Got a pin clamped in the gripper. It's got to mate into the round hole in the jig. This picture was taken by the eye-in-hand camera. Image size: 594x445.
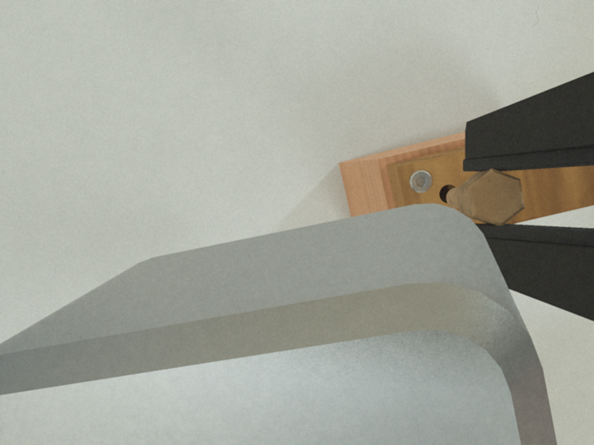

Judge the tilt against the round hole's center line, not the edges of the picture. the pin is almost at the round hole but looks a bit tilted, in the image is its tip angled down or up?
its tip is angled down.

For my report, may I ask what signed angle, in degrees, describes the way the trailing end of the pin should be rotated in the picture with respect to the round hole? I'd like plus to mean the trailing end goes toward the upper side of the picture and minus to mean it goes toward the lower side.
-5°

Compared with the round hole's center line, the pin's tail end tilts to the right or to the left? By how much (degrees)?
7 degrees left

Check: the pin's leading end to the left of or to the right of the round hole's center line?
left

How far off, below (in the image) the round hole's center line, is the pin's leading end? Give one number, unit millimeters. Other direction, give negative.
-0.3

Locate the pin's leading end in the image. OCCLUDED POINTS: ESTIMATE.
(456, 197)

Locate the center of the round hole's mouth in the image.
(448, 193)

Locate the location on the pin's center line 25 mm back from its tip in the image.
(471, 197)

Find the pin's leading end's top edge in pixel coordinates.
(456, 187)

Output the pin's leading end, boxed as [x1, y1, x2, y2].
[446, 187, 466, 207]

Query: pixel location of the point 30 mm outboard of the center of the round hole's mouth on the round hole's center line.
(479, 203)

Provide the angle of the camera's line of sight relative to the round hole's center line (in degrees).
15

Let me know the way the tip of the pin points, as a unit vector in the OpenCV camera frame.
[0.12, -0.04, 0.99]

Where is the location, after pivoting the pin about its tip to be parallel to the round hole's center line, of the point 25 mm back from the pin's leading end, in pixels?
(485, 206)

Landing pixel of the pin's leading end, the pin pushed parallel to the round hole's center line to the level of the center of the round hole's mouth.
(440, 192)
